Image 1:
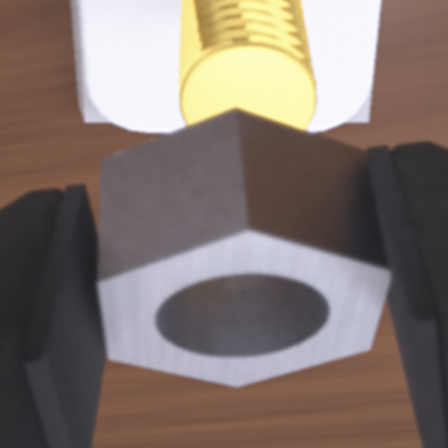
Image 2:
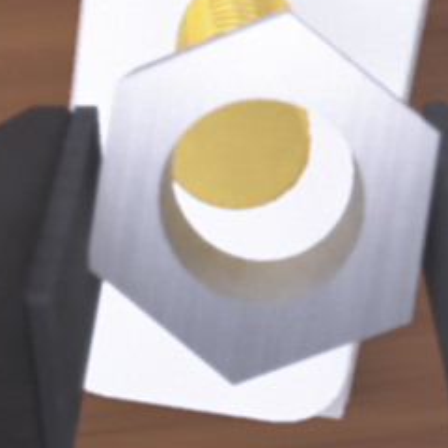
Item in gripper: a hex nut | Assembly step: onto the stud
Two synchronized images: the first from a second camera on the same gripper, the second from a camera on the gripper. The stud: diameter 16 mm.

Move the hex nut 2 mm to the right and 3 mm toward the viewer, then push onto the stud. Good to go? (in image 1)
Not yet. Tilt the hex nut's tail end 2° to the left and 16° toward the viewer, pivoting on its leading end. Then make that move, and slide it straight on.
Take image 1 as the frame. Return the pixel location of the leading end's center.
[230, 196]
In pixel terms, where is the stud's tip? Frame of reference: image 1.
[248, 103]
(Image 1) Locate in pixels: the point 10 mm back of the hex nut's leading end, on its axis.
[239, 283]
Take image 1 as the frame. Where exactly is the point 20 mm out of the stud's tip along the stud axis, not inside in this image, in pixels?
[257, 225]
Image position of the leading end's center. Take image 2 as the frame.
[261, 169]
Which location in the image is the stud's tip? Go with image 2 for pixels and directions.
[234, 144]
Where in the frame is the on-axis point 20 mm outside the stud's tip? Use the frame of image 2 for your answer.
[231, 246]
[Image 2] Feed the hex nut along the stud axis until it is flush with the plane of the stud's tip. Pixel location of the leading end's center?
[260, 117]
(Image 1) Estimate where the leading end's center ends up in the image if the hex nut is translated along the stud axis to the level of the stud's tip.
[228, 128]
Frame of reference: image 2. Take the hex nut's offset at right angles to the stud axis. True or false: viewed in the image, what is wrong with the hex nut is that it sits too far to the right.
True
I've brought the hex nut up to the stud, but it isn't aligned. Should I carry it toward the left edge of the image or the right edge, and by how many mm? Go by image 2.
The left edge, 3 mm
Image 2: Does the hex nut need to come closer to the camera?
No.
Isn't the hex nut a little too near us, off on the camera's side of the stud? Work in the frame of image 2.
Yes
